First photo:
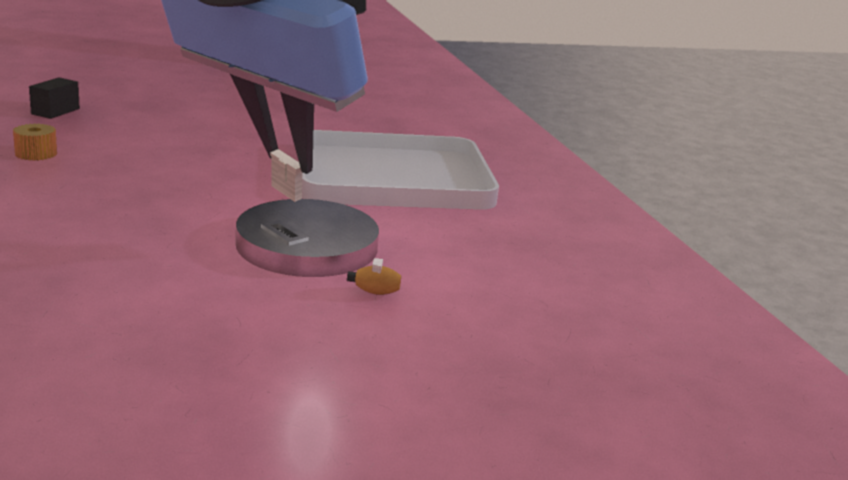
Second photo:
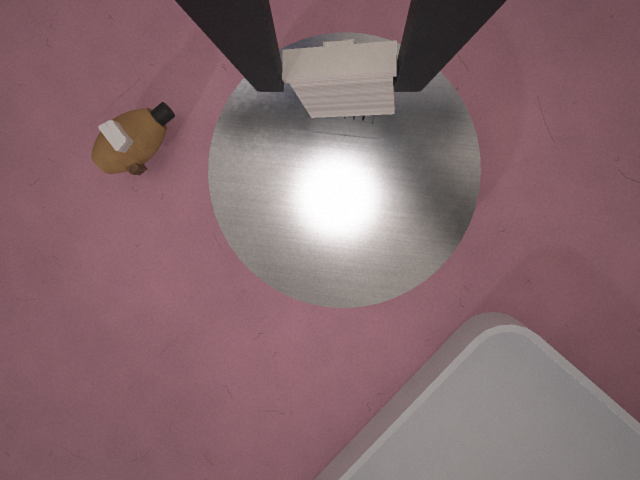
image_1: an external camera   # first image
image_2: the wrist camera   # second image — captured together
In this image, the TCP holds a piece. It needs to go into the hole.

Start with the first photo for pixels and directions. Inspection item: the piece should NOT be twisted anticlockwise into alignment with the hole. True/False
True
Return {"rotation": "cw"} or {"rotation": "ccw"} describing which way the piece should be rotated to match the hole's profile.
{"rotation": "cw"}
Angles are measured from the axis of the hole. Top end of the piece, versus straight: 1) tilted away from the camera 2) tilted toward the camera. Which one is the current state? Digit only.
2
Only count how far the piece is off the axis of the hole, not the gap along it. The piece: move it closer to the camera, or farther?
Closer
